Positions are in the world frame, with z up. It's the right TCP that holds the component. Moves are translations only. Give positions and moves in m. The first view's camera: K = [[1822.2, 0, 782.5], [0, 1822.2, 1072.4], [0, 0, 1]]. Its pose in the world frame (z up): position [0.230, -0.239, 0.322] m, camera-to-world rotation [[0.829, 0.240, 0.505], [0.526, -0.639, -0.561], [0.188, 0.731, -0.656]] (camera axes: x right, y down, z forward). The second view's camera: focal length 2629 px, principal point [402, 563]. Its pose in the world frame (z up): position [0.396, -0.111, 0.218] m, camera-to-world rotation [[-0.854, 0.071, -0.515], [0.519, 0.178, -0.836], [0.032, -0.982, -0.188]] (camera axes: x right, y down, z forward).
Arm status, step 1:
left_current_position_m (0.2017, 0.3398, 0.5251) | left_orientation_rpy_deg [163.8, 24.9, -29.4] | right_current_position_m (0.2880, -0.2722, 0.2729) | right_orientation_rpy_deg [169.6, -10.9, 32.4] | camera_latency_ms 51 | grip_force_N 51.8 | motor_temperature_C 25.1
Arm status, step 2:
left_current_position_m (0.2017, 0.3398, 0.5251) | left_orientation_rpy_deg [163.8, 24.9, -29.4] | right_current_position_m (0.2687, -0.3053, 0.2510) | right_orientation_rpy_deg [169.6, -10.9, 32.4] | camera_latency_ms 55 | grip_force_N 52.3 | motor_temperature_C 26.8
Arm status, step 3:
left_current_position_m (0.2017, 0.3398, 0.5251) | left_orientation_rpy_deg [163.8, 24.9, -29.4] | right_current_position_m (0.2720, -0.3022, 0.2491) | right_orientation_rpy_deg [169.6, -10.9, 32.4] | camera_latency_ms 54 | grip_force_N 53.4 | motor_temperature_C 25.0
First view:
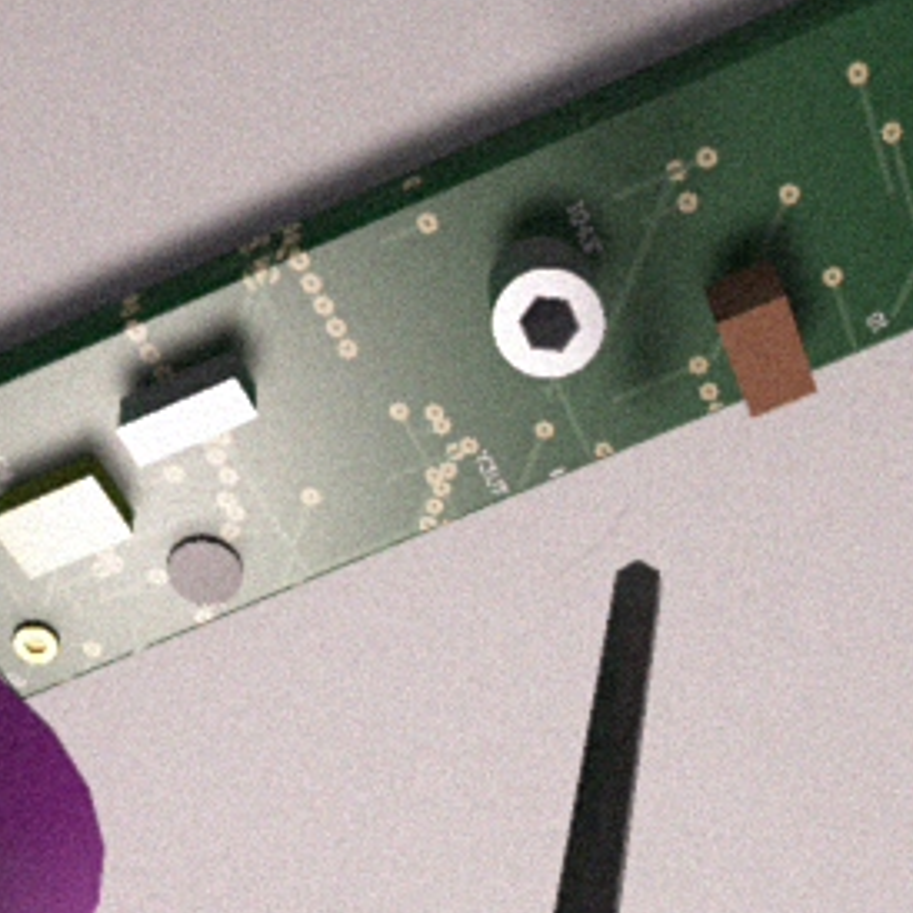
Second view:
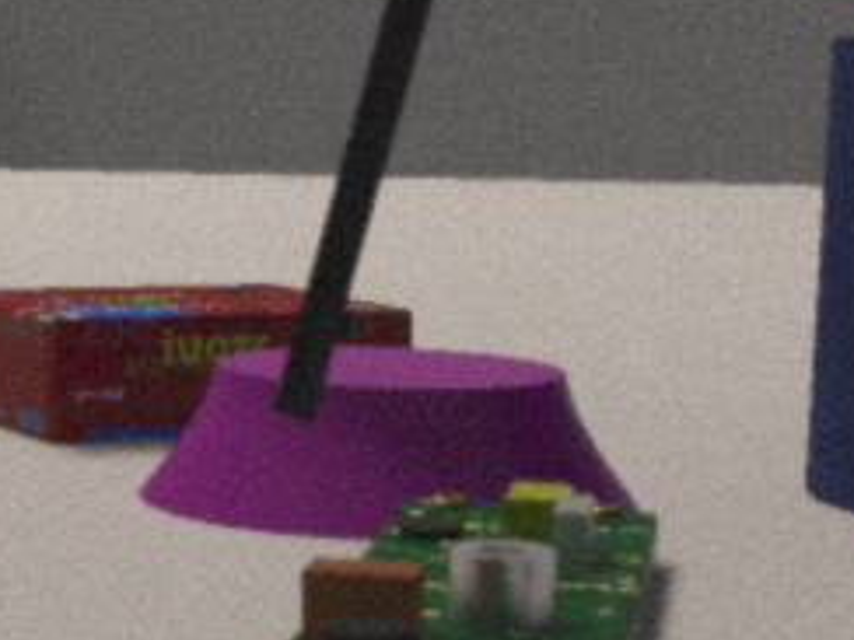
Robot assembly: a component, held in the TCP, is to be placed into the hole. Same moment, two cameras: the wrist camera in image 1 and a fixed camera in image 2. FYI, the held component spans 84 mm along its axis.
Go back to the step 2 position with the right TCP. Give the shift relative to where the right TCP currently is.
(-0.0033, -0.0031, 0.0019)
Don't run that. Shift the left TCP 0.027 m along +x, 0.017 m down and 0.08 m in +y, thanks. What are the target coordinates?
(0.2287, 0.4198, 0.5081)
